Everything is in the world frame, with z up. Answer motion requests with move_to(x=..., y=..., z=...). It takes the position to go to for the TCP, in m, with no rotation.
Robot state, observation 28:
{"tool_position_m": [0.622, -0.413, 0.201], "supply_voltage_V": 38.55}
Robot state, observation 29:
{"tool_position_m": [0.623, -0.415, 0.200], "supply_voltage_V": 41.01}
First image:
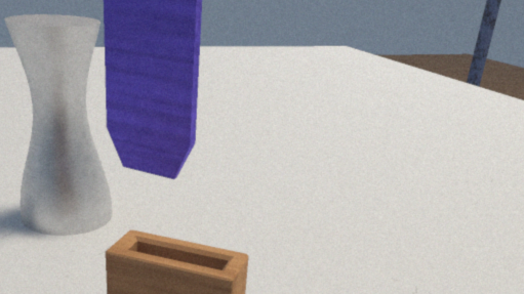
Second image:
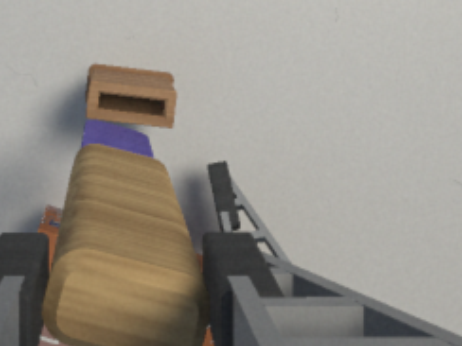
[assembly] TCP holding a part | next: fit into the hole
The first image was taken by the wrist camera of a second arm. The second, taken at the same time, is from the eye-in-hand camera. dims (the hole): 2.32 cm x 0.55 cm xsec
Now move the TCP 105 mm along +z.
move_to(x=0.623, y=-0.415, z=0.305)
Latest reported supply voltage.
41.01 V
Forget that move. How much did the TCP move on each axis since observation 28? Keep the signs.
[0.001, -0.002, -0.001]
